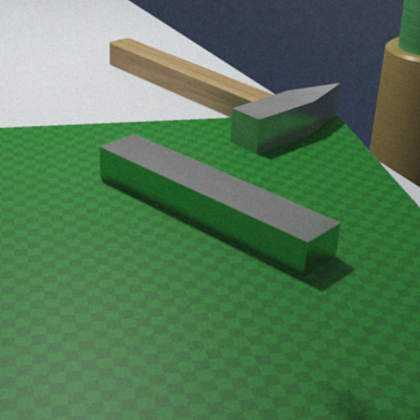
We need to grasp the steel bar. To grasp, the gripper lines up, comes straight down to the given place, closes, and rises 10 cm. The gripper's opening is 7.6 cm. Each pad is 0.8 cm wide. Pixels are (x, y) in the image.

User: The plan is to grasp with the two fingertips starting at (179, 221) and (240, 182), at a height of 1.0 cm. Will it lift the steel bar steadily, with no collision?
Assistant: Yes.
